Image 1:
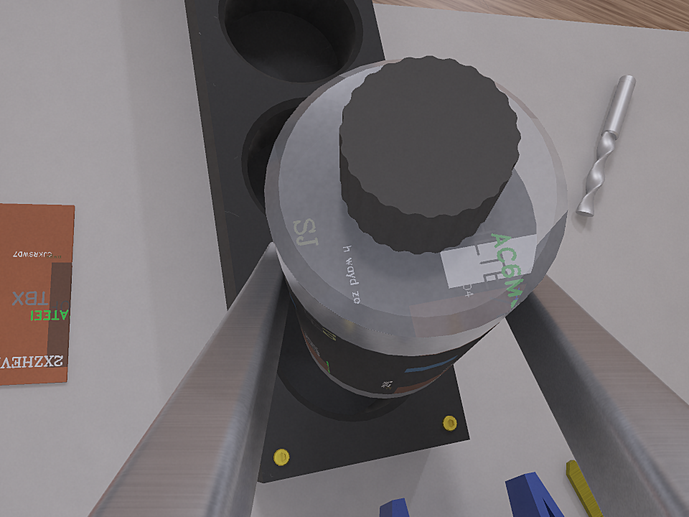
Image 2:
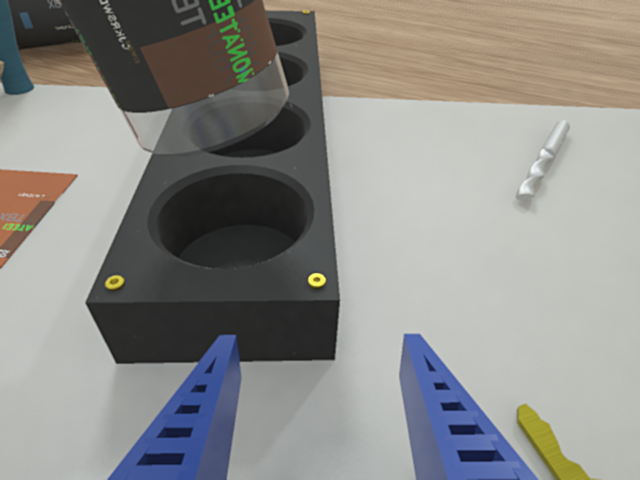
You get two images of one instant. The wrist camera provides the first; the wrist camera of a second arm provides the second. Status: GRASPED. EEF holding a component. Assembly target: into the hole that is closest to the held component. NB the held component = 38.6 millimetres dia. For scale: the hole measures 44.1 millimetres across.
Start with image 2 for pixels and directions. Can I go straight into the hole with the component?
No. Swing the component's rear end 14° to the right and 7° nearer to the camera, pivoting on its leading end. Then slide it straight in.
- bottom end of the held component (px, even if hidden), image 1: (381,318)
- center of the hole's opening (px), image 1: (351,335)
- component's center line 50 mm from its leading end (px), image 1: (398,252)
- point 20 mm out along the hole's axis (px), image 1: (372,321)
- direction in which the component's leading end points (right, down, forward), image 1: [0.00, 0.31, 0.95]
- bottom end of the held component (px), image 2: (216,119)
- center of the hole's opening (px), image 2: (232,209)
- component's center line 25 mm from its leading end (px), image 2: (172,13)
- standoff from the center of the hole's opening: 29.3 mm
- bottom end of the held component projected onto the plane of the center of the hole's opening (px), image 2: (229,211)
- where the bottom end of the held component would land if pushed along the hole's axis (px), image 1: (349,338)
